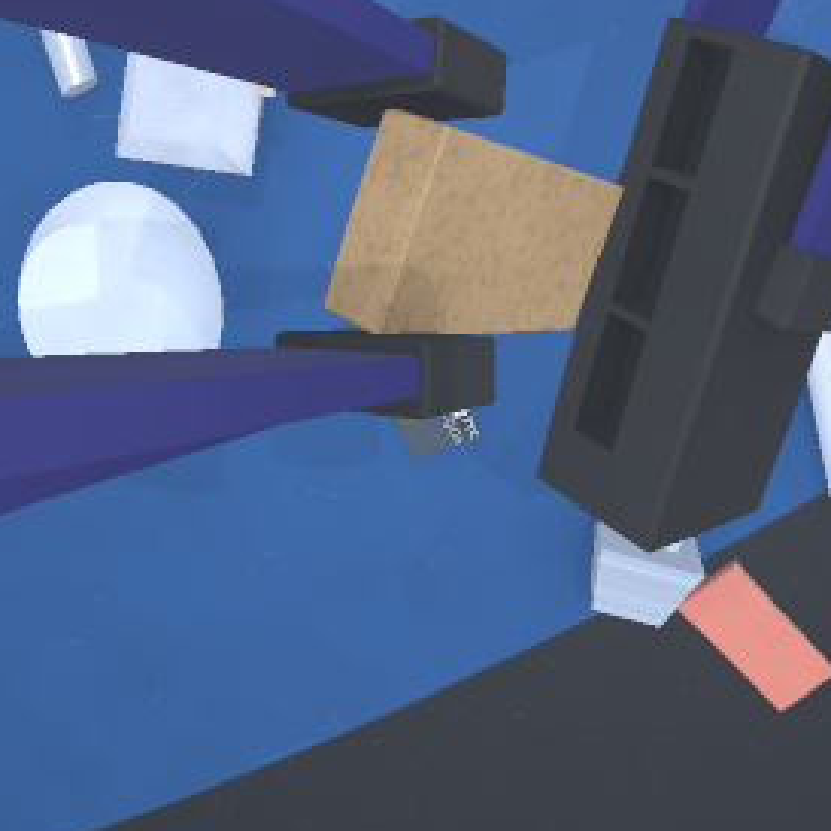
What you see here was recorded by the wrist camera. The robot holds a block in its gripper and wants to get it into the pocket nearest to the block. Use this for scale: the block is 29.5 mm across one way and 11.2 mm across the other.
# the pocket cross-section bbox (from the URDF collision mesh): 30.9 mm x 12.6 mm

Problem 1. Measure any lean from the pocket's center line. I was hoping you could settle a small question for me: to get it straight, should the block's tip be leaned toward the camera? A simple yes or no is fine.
Yes
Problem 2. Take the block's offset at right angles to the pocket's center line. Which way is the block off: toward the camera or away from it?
Toward the camera, 3 mm.
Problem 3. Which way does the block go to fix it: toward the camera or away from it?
Away from the camera, 3 mm.
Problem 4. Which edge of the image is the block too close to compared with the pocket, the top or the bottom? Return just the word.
bottom
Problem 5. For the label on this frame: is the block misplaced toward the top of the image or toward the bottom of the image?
Bottom
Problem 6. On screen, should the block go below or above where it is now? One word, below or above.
above
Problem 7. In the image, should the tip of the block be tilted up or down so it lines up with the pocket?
up
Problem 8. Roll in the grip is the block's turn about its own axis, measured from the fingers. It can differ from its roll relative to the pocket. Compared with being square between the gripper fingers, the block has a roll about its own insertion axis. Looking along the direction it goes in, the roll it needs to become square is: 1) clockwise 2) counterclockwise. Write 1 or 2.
2
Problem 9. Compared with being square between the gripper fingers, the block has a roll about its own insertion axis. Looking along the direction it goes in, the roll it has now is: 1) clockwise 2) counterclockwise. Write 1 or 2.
1
